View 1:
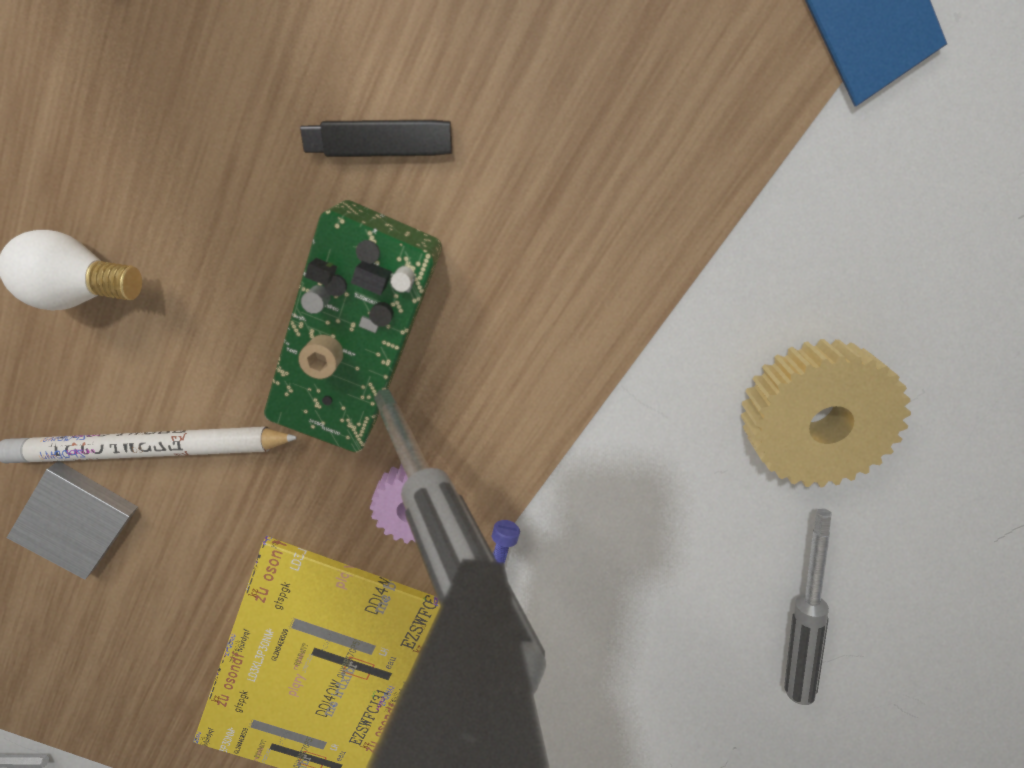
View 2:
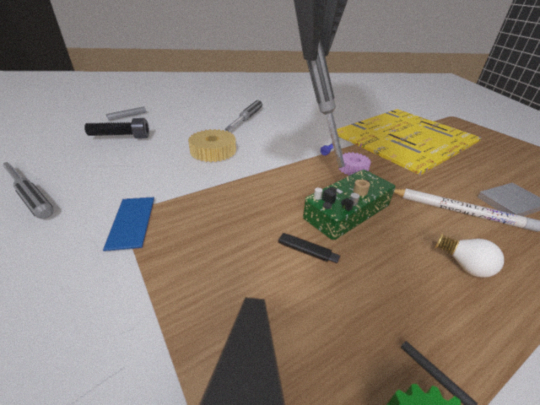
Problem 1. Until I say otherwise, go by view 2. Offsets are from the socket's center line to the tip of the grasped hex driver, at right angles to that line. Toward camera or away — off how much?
13.1 mm away from the camera.

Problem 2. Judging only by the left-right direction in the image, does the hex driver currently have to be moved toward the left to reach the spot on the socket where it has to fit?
No

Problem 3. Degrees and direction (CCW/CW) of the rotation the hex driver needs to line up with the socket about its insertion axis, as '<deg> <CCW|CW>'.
18 CW

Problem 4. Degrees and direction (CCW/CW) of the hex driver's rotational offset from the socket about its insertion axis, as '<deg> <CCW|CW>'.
18 CCW

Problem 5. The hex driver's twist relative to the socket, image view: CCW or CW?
CCW

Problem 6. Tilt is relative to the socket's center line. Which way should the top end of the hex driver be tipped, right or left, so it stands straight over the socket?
It should be tipped right.

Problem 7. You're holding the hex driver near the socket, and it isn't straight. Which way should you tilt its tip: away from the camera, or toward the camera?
away

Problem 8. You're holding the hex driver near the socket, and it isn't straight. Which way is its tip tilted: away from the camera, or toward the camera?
toward

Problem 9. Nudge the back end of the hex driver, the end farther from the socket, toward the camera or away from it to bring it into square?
Toward the camera
